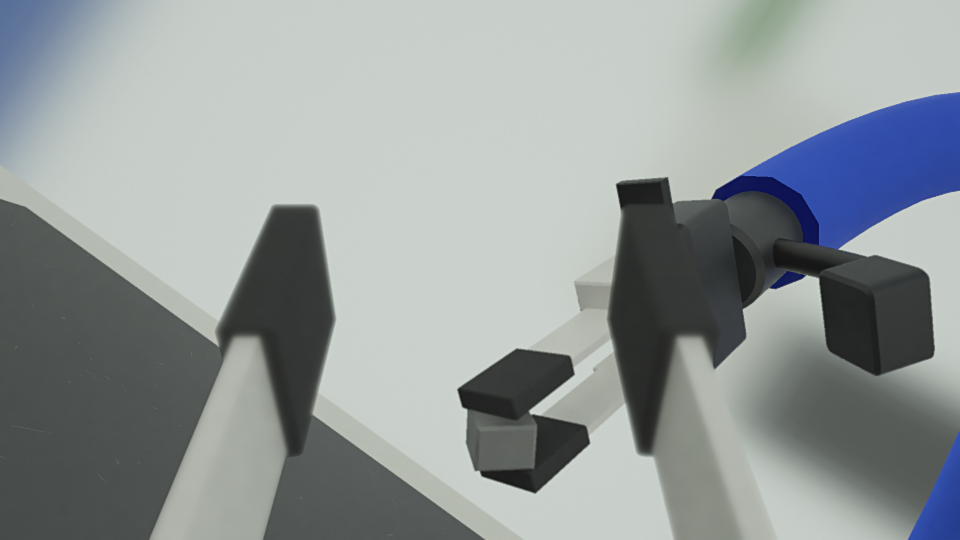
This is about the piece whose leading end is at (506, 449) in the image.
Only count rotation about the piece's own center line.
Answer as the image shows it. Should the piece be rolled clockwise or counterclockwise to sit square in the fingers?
Counterclockwise
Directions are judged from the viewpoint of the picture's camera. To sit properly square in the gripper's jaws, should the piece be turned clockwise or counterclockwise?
Counterclockwise
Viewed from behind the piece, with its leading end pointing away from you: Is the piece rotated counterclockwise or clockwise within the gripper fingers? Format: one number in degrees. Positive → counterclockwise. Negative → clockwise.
+17
